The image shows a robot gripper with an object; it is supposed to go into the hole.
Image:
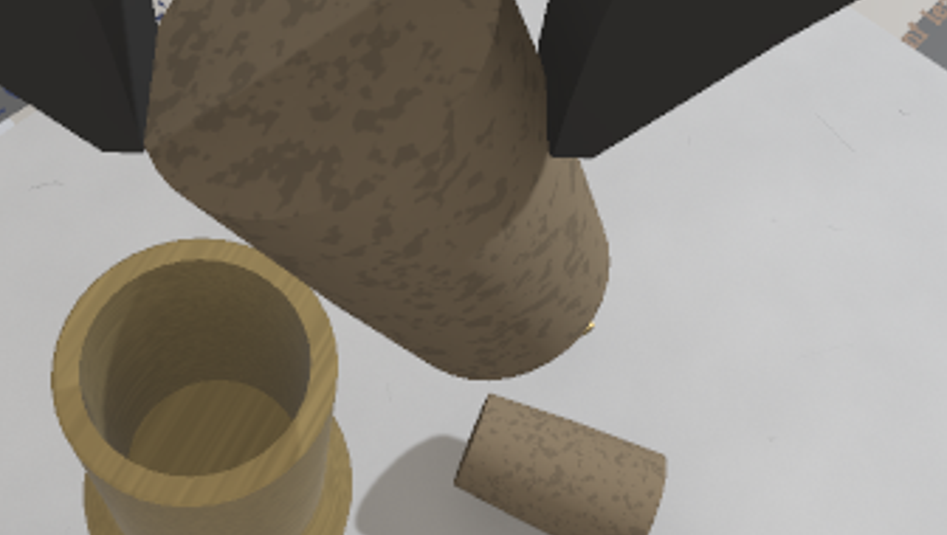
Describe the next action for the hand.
Swing the object's top 28° right and 5° away from the camera, pivoting on its bottom. Shift the object 0.0287 m left and 0.0059 m toward the camera. Then guide it straight in.
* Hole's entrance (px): (195, 362)
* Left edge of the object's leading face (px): (389, 278)
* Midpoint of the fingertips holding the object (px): (348, 101)
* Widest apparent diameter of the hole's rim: 233 px
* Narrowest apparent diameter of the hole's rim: 214 px
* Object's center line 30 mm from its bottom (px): (363, 108)
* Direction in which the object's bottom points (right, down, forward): [0.43, 0.42, 0.80]
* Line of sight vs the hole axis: 22°
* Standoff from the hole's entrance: 0.0180 m
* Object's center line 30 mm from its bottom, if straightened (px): (574, 76)
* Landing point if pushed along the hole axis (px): (464, 342)
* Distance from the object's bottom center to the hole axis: 0.0294 m
